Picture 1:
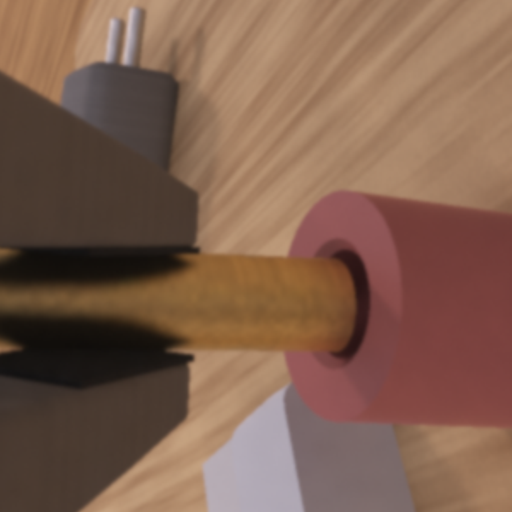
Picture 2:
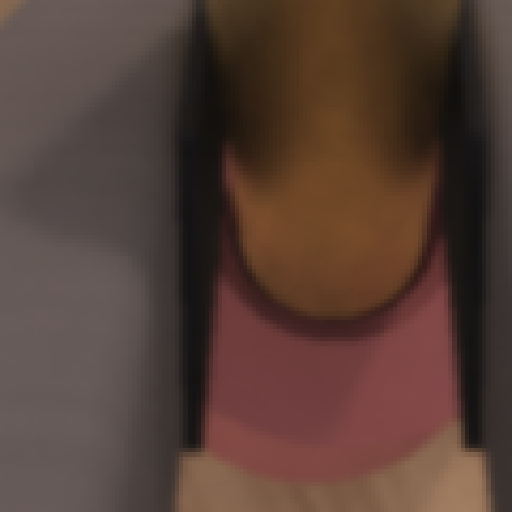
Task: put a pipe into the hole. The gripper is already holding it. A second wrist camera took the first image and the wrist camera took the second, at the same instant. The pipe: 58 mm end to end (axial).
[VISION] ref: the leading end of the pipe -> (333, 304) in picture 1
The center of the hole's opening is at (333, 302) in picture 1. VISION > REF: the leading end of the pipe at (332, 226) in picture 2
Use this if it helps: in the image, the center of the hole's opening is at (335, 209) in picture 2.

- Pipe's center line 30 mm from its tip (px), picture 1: (71, 297)
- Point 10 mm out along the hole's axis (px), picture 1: (255, 295)
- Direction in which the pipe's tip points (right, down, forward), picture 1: [0.96, 0.08, 0.27]
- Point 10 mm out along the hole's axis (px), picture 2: (346, 172)
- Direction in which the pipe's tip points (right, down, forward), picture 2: [0.00, 0.44, 0.90]
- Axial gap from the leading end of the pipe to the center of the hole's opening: 0.6 mm
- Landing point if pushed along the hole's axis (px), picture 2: (332, 228)
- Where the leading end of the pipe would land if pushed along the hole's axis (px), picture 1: (338, 305)

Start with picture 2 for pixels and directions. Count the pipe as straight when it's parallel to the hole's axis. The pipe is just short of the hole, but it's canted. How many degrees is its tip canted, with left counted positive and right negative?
-3°

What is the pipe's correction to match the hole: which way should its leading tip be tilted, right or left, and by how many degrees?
Left, 3 degrees

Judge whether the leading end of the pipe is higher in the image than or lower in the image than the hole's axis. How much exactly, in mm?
Lower, 1.1 mm

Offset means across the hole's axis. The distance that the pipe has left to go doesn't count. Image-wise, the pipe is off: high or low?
Low

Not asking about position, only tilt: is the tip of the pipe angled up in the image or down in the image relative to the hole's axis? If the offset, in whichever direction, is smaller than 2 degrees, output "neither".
Down

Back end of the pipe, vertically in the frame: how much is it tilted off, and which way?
4°, up

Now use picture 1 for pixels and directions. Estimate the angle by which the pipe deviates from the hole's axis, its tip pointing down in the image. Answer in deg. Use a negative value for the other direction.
-3

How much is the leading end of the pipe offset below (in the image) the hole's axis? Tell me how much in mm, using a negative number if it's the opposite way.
+0.2
